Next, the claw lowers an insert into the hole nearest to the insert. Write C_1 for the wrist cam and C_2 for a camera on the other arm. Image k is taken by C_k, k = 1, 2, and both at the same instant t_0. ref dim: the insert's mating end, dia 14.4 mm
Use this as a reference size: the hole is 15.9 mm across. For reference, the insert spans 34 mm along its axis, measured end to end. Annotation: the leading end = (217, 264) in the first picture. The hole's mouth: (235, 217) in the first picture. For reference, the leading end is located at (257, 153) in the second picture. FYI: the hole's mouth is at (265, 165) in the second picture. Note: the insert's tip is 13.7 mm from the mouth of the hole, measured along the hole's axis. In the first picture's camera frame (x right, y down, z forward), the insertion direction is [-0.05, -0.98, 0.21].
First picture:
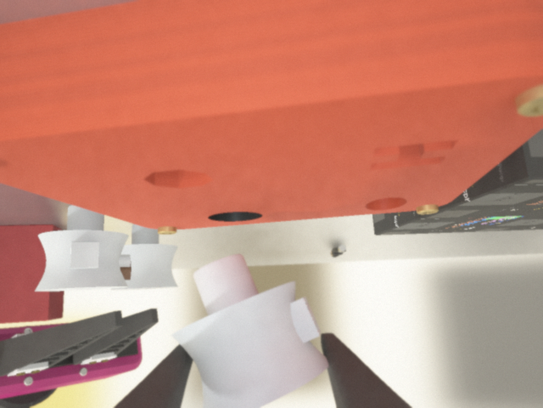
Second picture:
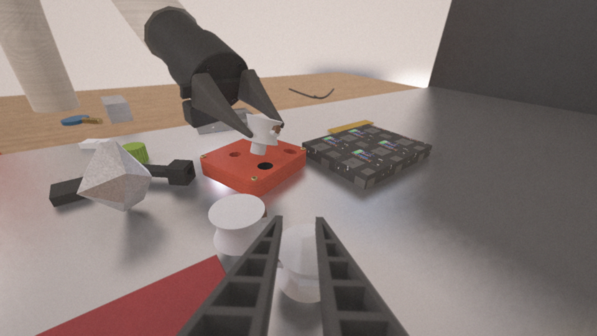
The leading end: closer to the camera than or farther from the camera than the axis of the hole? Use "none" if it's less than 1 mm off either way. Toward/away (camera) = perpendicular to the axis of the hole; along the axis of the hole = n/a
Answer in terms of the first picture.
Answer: Closer
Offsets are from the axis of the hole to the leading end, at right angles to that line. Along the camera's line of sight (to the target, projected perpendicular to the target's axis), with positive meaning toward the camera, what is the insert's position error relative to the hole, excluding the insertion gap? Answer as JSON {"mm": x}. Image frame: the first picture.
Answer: {"mm": 4.4}
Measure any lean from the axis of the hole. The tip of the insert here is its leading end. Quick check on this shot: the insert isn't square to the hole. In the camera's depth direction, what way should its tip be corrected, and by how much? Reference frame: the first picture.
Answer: Toward the camera, 5°
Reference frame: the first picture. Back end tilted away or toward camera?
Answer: toward
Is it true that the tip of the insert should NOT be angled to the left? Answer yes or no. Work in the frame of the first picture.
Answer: yes
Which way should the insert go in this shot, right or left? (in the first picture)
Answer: It should go right.
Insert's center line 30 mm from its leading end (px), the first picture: (260, 373)
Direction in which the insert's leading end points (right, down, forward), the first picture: [-0.39, -0.89, 0.23]
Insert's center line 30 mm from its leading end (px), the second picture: (263, 122)
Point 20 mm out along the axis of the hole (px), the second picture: (264, 147)
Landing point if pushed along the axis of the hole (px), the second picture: (258, 165)
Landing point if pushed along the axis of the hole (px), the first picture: (216, 214)
